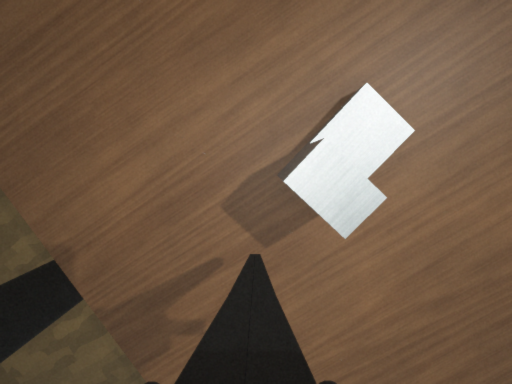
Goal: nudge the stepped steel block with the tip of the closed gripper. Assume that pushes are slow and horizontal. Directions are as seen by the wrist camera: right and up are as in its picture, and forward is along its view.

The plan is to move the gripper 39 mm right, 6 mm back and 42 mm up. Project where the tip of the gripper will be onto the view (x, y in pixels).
(322, 188)

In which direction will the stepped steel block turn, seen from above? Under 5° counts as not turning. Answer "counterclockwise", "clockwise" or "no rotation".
no rotation
